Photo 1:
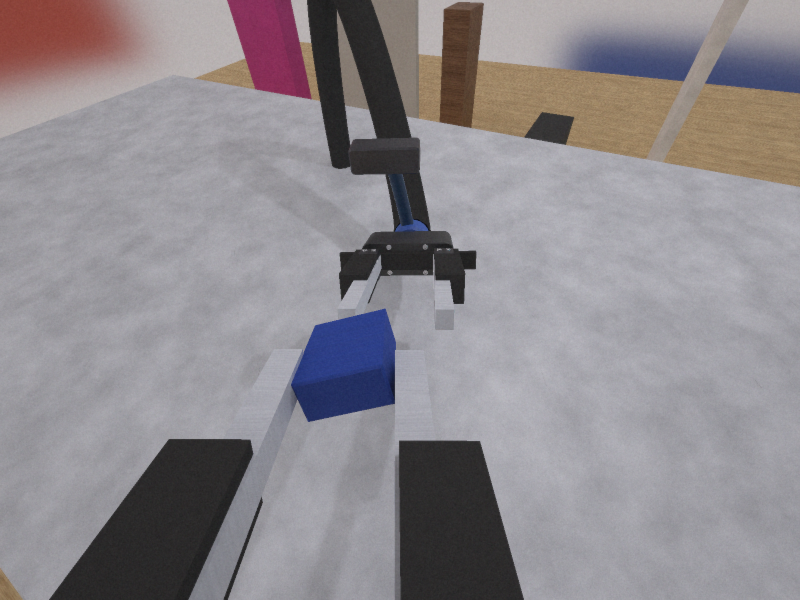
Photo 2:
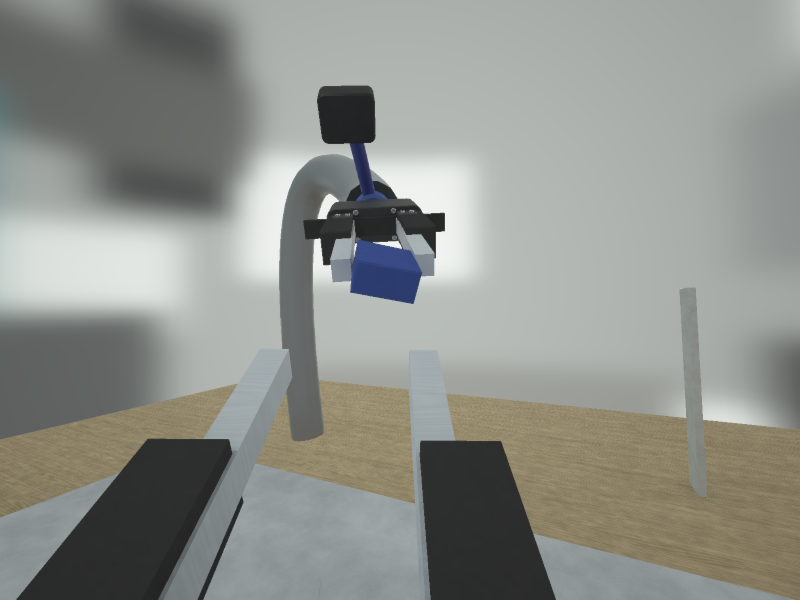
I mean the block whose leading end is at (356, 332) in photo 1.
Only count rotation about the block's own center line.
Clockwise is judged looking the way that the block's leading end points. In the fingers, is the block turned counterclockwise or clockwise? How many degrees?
counterclockwise, 15 degrees
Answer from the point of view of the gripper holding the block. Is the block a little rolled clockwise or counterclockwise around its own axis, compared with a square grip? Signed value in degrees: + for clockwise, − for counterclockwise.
-15
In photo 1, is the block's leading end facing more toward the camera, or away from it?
away
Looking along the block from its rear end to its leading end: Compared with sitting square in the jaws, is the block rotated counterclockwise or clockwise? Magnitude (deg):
counterclockwise, 15 degrees
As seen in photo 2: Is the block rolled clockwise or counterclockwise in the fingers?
clockwise
